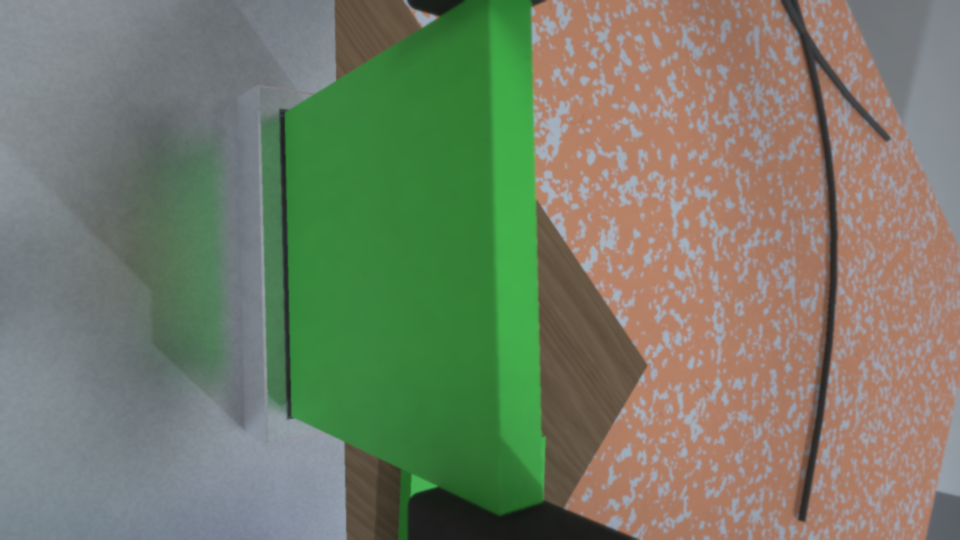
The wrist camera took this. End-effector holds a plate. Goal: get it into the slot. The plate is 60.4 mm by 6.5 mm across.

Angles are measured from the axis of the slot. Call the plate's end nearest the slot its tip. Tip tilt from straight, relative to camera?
2° away from the camera.
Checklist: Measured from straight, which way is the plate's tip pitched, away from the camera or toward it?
The tip is pitched 2° away from the camera.
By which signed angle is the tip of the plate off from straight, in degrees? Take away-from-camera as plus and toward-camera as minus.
+2°
